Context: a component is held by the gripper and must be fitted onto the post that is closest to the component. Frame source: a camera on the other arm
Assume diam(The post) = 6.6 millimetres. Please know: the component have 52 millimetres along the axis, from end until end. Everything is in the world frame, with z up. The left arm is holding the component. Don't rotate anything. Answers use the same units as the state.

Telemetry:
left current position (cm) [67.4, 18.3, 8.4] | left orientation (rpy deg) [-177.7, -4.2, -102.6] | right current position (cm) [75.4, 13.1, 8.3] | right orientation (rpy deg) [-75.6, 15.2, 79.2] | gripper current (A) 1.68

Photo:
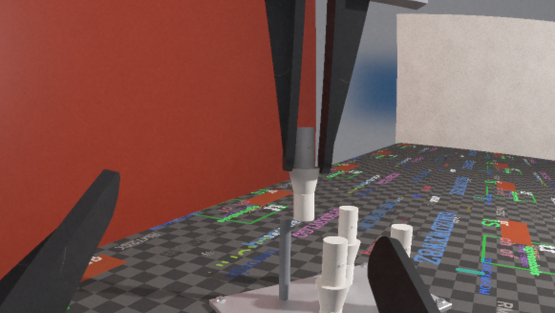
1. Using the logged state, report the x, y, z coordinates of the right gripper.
[75.4, 13.1, 8.3]
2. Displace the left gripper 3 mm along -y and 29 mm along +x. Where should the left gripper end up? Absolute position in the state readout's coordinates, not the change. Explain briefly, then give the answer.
Now at [67.4, 18.3, 8.4]
Move by [2.9, -0.3, 0.0]
x: 67.4 + 2.9 = 70.3
y: 18.3 - 0.3 = 18.0
z: 8.4 + 0.0 = 8.4
Answer: [70.3, 18.0, 8.4]
